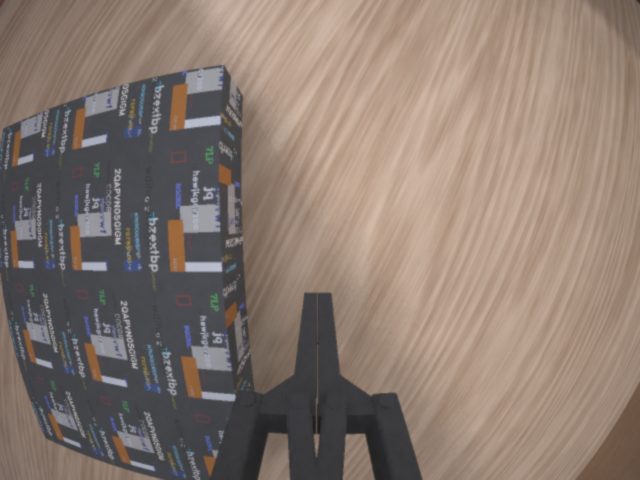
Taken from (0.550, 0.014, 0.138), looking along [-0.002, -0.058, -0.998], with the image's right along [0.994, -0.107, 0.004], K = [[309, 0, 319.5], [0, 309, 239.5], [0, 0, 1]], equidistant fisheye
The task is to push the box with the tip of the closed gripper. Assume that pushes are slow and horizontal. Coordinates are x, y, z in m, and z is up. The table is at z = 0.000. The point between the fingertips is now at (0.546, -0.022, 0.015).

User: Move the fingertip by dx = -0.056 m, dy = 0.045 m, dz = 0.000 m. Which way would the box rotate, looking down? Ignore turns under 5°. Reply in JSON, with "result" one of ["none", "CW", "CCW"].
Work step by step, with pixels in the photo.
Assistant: The push goes from (317, 309) to (176, 215).
In the photo, it goes mostly left.
The center of mass is at (101, 299).
The push's line passes above the center of mass.
Pushing left, above the center of mass, turns it counterclockwise.
Answer: {"result": "CCW"}
